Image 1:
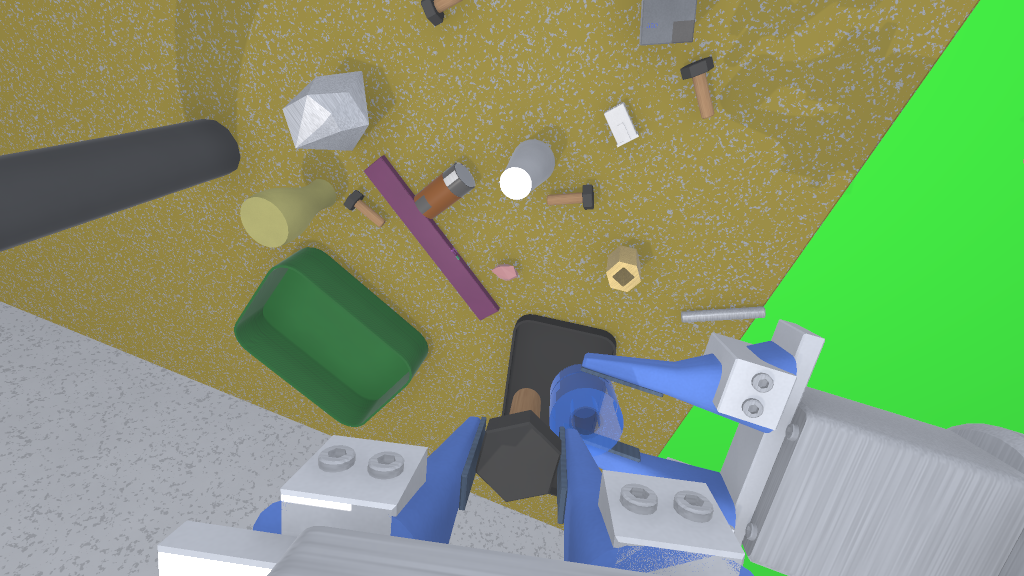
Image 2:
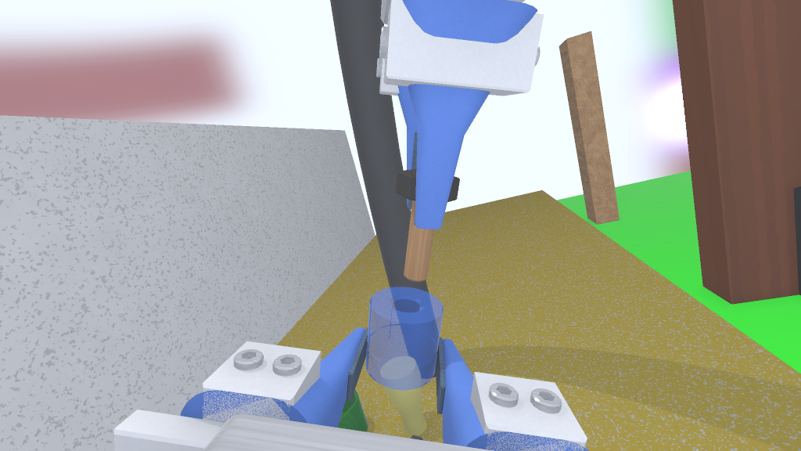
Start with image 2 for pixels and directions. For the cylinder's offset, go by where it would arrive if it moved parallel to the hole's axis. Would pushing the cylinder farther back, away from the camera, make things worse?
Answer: Yes
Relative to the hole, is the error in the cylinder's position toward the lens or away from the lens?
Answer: Away from the lens
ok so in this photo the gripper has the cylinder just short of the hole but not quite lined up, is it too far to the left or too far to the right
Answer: too far to the right
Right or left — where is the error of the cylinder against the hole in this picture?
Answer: Right
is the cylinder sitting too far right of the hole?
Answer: yes
